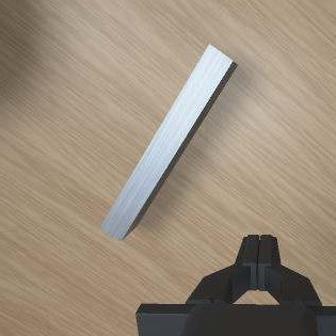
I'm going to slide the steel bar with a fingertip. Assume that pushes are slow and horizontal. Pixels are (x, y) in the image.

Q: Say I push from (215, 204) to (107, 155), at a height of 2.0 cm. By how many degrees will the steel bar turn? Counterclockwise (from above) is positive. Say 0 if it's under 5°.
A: -35
